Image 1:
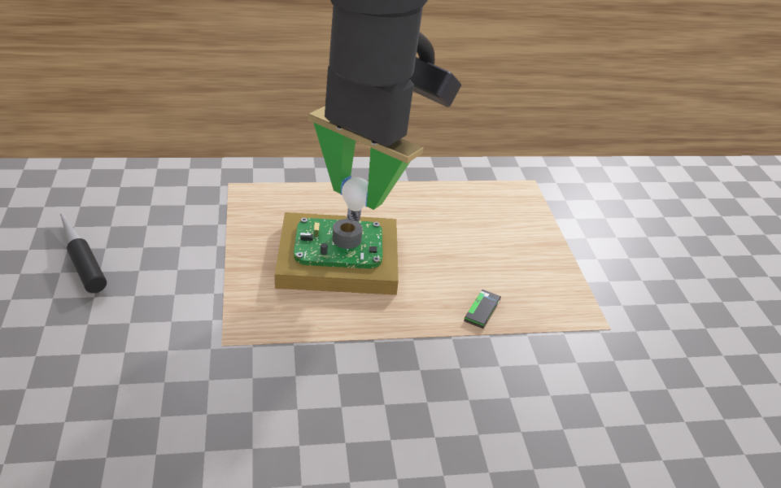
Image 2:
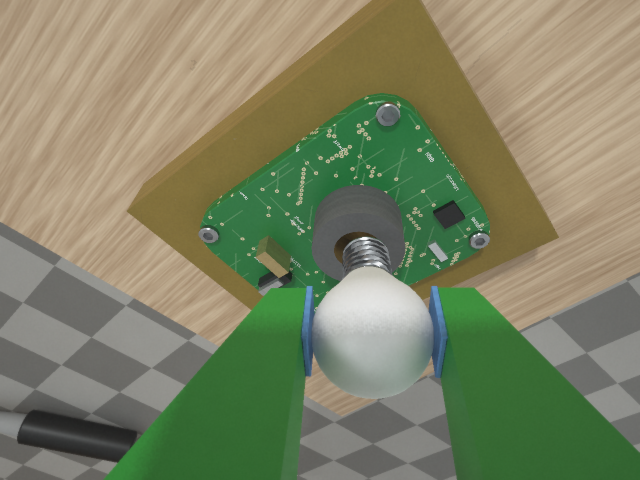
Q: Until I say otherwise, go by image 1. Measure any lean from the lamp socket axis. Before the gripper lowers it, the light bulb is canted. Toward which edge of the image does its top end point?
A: Right

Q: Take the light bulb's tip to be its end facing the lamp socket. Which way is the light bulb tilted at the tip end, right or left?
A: Left

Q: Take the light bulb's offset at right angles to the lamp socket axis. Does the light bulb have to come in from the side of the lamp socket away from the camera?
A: Yes

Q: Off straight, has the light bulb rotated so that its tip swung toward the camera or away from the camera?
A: Toward the camera

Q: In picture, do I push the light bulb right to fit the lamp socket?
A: No

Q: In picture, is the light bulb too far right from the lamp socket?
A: Yes
